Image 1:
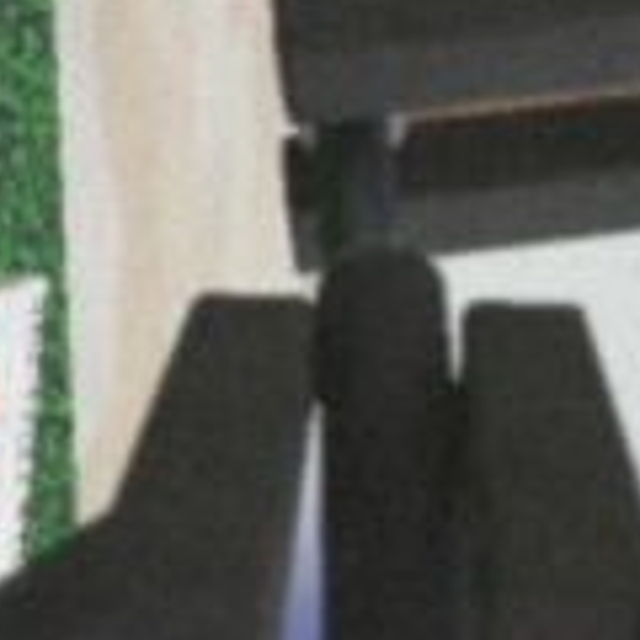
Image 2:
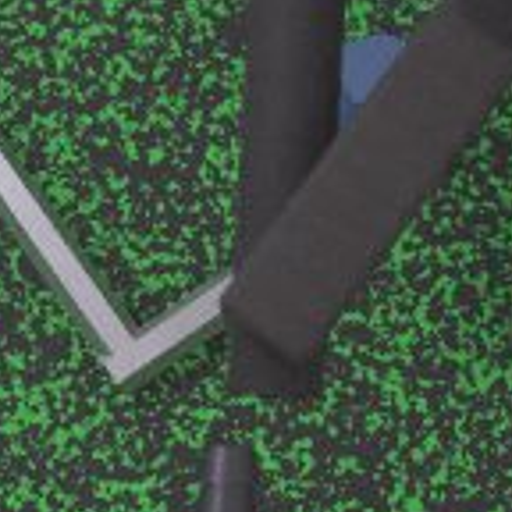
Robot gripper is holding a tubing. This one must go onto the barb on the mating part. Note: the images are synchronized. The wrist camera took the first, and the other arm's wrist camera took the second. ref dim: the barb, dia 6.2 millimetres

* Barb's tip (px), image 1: (358, 272)
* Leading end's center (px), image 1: (380, 288)
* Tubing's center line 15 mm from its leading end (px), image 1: (391, 478)
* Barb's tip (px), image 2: (229, 444)
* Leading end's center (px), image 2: (275, 395)
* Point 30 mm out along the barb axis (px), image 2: (245, 122)
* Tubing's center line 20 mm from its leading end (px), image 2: (286, 178)
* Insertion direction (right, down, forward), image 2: [-0.05, 1.00, 0.05]
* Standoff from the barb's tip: 4.9 mm
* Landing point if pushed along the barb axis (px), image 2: (272, 448)
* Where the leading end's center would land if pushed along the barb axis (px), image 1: (377, 233)

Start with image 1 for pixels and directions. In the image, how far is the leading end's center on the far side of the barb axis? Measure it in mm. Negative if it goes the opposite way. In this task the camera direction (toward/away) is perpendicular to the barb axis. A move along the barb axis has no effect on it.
-4.0

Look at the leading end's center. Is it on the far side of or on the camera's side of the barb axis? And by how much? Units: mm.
4.0 mm to the camera's side

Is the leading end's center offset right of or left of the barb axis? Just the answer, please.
Right
